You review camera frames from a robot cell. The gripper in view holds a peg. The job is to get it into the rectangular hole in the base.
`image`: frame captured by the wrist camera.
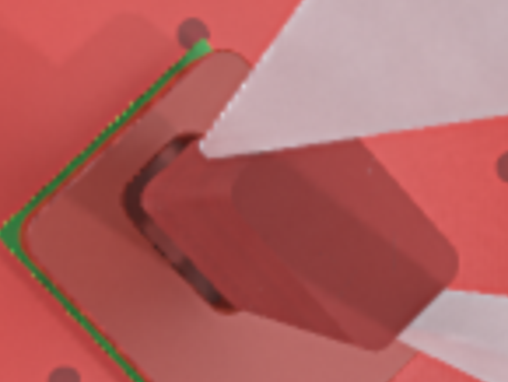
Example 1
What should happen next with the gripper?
It's lined up and straight, so slide it straight in.
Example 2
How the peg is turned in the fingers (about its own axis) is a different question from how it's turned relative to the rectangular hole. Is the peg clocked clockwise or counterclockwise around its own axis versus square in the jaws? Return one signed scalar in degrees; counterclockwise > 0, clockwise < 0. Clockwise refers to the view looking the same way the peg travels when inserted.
0
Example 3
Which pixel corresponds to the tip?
(224, 223)
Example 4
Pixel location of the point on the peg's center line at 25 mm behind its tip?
(267, 225)
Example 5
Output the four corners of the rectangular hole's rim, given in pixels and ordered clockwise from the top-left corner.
(114, 198), (191, 124), (301, 247), (227, 321)
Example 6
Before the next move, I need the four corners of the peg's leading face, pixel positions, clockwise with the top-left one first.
(133, 198), (205, 128), (313, 248), (243, 318)
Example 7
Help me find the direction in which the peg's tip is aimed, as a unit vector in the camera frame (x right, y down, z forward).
[-0.14, -0.01, 0.99]
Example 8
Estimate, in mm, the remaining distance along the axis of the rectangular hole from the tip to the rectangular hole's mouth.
Hard to tell from this far: roughly 3 to 25 mm. A closer look would help.
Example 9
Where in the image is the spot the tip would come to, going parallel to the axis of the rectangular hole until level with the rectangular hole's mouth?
(209, 223)
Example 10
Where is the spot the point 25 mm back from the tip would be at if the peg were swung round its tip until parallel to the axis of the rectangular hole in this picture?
(267, 225)
